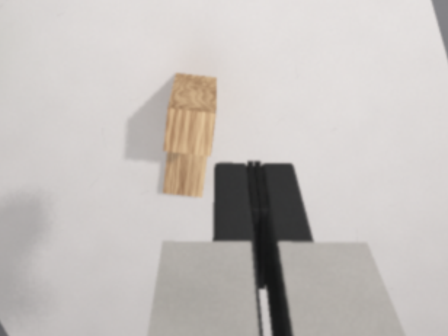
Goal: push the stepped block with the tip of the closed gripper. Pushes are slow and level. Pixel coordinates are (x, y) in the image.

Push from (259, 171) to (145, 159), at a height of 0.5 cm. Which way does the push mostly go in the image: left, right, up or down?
left

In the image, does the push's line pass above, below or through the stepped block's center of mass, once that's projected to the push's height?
Below it

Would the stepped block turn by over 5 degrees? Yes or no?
Yes
